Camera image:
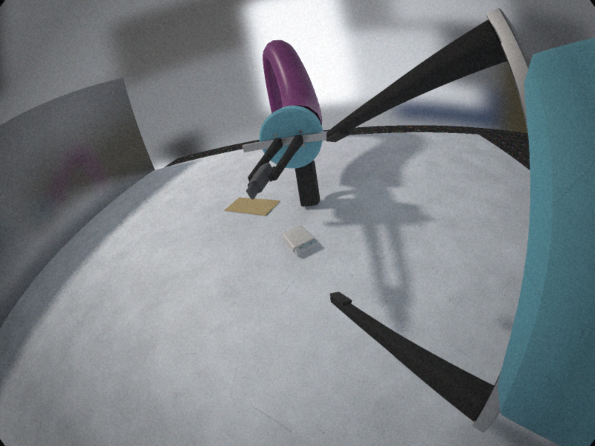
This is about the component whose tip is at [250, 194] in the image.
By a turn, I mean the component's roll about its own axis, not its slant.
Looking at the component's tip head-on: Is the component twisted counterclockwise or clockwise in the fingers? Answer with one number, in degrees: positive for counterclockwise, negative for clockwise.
17
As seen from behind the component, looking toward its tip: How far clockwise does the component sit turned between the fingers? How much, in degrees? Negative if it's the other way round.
17
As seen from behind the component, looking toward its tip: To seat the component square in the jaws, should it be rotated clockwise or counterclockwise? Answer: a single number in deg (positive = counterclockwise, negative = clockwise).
17
